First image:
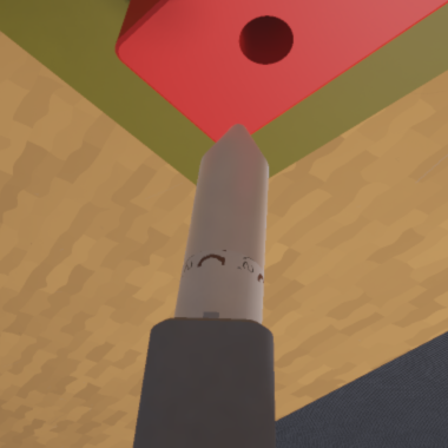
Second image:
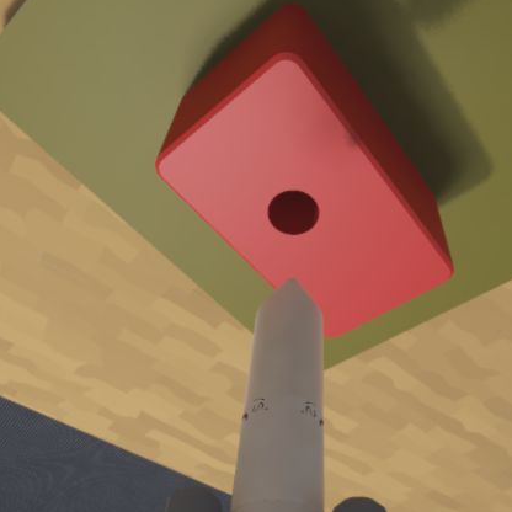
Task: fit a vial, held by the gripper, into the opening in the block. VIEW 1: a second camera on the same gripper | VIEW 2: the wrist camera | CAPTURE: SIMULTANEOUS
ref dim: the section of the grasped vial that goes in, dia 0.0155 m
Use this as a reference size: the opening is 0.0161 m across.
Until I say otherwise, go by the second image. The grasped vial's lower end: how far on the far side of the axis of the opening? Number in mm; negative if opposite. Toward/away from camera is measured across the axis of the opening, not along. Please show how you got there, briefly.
The second image: tip at [291, 284], opening at [293, 213]
The first image: tip at [238, 130], opening at [266, 40]
Let g be the gap along the axis, d the offset away from the second image's camera, and s the offset to the right in the second image
s ≈ 0.7 mm
In the second image it looks 17.1 mm out along the axis: 0.54 g + 0.84 d = 17.1
In the first image it looks -7.0 mm across the axis (right is positive): 1.0 d + 0.04 s = -7.0
Solving: g = 42.6 mm, d = -7.0 mm
Answer: -7.0
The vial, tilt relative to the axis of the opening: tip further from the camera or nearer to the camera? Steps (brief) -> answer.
Tip at [291, 284]
50 mm back along its center line: [281, 448]
If it were straight, that would be at [282, 455]
The difference has a component of 6.7 px nearer to the camera
At about 3.07 px/mm, that's 6.7 / 3.07 = 2.2 mm
Its tail end leans asin(2.2 / 50) = 3° that way, so its tip points further from the camera
Answer: further
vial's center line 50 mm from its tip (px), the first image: [219, 303]
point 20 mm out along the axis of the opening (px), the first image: [266, 79]
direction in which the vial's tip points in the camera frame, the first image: [0.10, -0.71, 0.69]
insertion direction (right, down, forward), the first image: [0.06, -0.71, 0.70]
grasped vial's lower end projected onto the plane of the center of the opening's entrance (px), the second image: [296, 193]
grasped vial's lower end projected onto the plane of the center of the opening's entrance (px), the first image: [242, 38]
